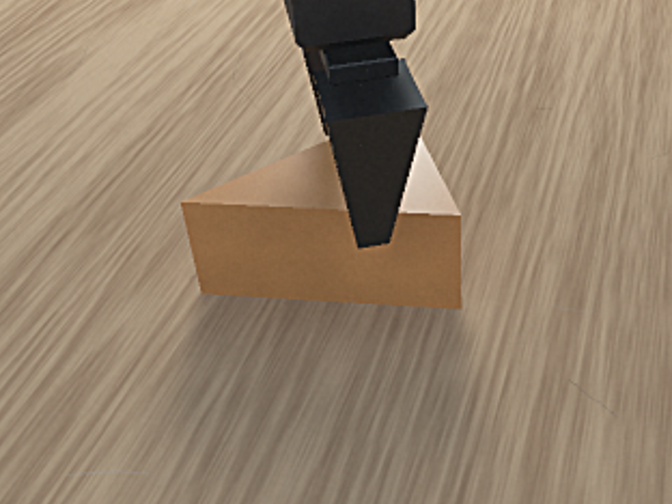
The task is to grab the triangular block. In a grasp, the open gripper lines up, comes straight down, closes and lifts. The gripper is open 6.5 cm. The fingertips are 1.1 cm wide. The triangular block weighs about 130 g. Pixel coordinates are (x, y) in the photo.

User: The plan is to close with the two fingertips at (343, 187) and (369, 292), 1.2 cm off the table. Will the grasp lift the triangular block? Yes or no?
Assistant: Yes
